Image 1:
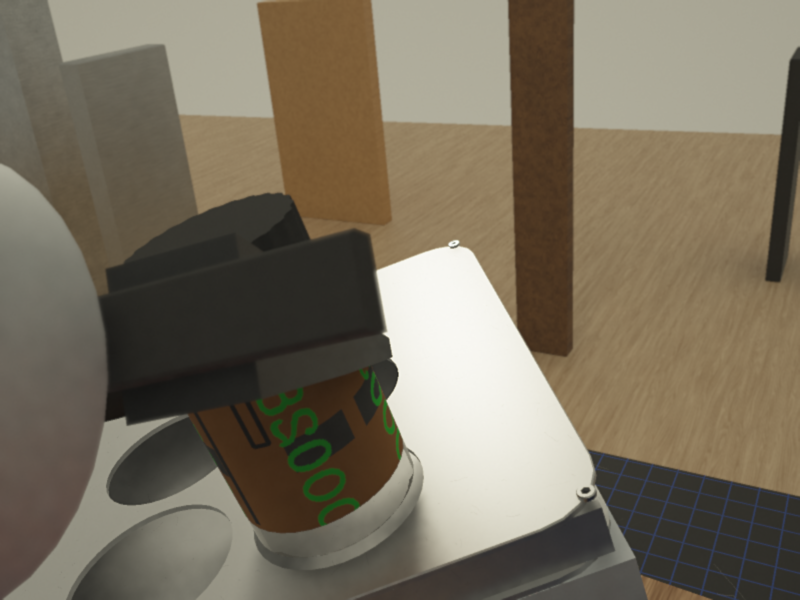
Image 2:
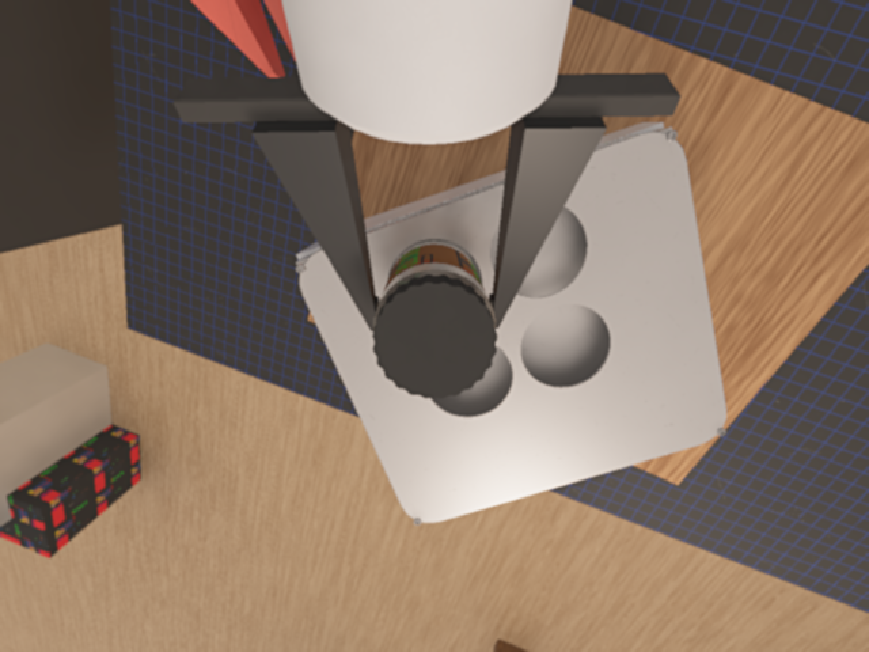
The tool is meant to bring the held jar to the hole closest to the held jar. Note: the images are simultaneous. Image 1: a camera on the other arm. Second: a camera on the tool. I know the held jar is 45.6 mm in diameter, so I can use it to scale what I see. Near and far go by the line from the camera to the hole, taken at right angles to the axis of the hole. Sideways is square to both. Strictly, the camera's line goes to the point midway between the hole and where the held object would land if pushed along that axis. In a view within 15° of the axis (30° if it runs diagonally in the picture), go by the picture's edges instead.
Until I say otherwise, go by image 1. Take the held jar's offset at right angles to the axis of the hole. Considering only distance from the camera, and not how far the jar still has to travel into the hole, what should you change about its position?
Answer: Move it farther from the camera
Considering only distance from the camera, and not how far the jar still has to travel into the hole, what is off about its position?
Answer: It is too close to the camera
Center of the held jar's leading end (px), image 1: [336, 497]
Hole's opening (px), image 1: [338, 499]
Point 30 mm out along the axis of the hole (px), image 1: [295, 412]
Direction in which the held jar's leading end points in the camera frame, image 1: [0.34, 0.84, 0.42]
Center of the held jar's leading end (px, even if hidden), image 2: [433, 285]
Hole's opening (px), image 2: [435, 286]
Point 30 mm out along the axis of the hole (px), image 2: [435, 303]
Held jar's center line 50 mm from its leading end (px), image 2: [434, 315]
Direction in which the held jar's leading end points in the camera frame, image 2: [-0.03, -0.33, 0.94]
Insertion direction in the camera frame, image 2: [-0.02, -0.33, 0.94]
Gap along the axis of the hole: 2 mm
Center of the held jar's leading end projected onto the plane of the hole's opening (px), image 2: [433, 284]
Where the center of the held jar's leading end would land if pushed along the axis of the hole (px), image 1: [339, 502]
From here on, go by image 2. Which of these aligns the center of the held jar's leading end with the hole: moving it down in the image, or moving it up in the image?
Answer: Down
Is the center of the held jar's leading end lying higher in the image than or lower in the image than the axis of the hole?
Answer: Higher
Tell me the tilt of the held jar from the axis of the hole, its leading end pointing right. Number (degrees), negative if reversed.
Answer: -0.4
